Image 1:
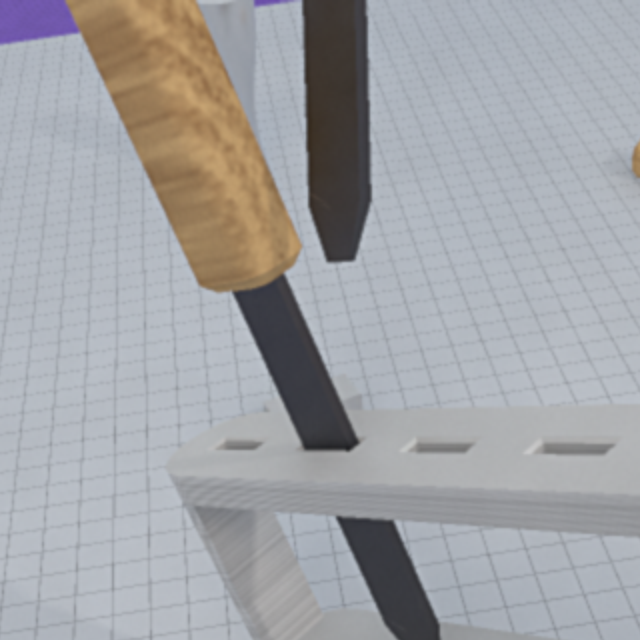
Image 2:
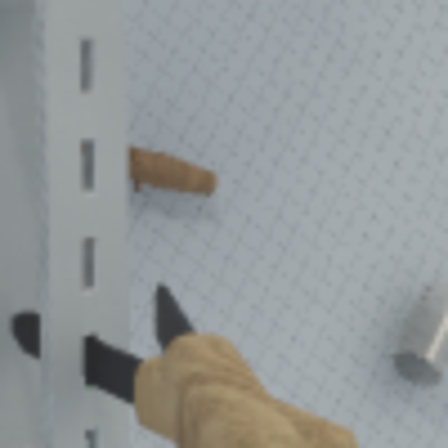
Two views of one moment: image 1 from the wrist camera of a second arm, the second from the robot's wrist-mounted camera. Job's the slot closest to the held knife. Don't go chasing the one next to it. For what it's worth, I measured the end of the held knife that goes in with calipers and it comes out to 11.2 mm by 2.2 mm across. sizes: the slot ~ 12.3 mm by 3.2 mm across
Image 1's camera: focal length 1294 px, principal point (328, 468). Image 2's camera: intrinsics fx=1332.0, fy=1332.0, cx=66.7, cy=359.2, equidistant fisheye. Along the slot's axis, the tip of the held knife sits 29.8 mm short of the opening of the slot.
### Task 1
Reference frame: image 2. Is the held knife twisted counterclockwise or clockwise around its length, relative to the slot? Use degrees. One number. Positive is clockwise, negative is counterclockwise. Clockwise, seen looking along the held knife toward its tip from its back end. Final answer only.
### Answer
+3

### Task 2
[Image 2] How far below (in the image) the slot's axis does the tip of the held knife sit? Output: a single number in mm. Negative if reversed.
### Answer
+3.5

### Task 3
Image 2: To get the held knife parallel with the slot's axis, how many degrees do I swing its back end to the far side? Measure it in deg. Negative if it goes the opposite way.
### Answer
+26

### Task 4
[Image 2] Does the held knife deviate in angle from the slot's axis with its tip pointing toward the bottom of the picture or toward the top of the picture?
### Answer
up

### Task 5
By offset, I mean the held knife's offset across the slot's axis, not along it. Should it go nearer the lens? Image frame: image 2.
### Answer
Yes
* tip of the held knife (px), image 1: (340, 262)
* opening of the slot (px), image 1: (439, 444)
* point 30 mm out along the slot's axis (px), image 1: (361, 256)
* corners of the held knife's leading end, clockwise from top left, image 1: (326, 263), (349, 261), (355, 261), (332, 263)
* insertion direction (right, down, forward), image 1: [0.39, 0.85, 0.36]
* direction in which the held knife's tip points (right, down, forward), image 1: [0.03, 0.99, 0.11]
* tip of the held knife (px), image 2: (157, 304)
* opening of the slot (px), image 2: (90, 265)
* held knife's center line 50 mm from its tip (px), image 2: (183, 351)
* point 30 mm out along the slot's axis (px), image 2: (156, 287)
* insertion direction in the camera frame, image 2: [-0.47, -0.22, 0.85]
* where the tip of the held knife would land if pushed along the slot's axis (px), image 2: (91, 281)
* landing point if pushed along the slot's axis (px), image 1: (418, 446)
